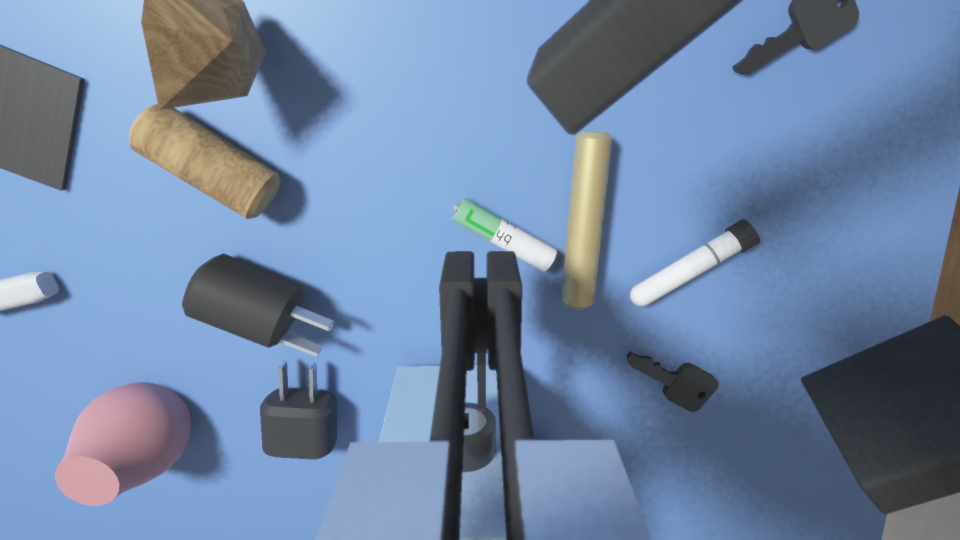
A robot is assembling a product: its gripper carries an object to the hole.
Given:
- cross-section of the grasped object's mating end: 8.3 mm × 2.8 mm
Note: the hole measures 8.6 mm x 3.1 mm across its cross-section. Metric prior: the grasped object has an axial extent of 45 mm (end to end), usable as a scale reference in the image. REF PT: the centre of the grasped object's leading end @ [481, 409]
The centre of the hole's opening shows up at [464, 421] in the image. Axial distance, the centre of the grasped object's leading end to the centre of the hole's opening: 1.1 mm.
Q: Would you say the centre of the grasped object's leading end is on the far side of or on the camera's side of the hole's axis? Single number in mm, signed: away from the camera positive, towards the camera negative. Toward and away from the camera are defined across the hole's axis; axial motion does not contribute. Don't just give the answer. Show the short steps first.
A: Leading end at [481, 409], hole at [464, 421]
Gap along the axis ≈ 1.1 mm
Pushed straight in, it lands at [481, 412]
Its miss has a component of 8.4 px away from the camera
Scale that way ≈ 1.85 px/mm
Offset = 8.4 / 1.85 = 4.5 mm
=> 4.5

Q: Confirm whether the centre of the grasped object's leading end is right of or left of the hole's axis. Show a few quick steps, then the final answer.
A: Leading end at [481, 409], hole at [464, 421]
Gap along the axis ≈ 1.1 mm
Pushed straight in, it lands at [481, 412]
Its miss has a component of 17.7 px right
Scale that way ≈ 3.01 px/mm
Offset = 17.7 / 3.01 = 5.9 mm
=> right
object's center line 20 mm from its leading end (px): [481, 356]
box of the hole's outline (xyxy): [459, 413, 468, 429]
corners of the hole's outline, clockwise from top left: [459, 413], [468, 413], [468, 429], [459, 429]
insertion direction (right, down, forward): [0.01, 0.94, 0.33]
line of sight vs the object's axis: 55°
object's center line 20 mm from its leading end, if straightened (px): [481, 356]
